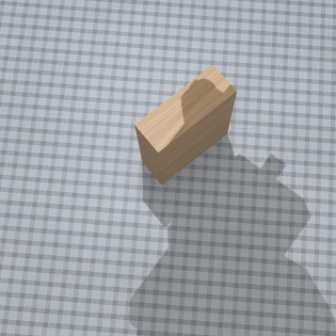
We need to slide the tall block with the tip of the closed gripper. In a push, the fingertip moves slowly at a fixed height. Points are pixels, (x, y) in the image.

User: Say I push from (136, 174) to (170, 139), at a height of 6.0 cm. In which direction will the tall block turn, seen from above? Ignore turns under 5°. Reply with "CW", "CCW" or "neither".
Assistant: neither
